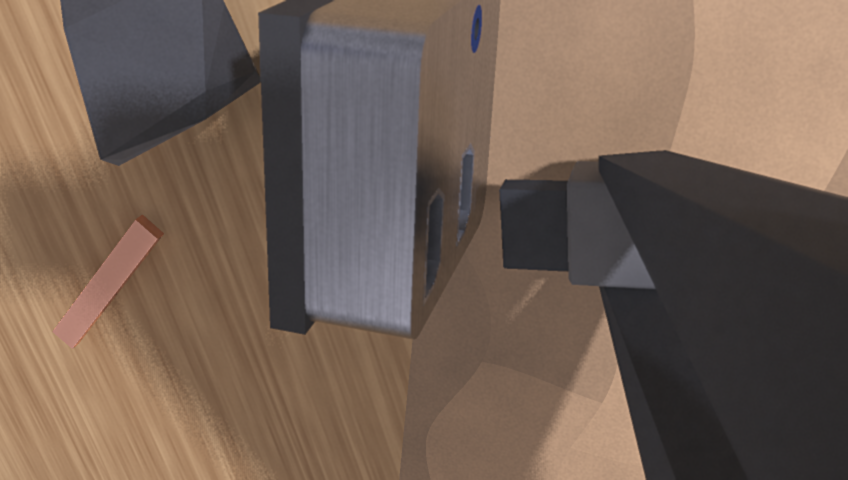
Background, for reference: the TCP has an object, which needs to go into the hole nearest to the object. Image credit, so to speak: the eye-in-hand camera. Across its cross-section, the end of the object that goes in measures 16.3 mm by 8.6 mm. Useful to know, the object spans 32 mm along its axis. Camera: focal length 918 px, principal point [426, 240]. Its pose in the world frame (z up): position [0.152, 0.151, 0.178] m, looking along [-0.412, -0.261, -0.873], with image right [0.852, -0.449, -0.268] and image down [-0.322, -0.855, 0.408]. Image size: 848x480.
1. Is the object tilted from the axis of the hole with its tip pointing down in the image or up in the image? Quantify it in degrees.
Down, 6°
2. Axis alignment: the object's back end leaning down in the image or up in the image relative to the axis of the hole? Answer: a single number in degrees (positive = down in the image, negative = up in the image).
-6
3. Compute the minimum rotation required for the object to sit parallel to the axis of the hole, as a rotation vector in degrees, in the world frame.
[0, 0, -7]
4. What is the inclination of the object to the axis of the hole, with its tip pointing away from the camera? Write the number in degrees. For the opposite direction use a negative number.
3
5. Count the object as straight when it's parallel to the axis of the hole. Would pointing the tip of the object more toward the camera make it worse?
No
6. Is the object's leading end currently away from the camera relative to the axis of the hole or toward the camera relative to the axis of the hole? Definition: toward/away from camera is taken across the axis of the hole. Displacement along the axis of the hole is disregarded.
Away
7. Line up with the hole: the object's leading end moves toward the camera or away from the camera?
Toward
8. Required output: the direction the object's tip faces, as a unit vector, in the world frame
[-0.92, 0.39, 0.00]
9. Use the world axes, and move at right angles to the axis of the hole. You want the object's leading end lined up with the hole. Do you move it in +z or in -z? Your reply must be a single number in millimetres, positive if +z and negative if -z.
2
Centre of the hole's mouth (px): [465, 192]
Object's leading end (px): [505, 220]
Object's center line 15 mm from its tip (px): [584, 223]
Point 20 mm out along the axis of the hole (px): [571, 207]
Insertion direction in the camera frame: [-0.96, -0.15, 0.22]
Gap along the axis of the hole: 8 mm
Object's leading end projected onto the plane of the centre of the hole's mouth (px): [467, 214]
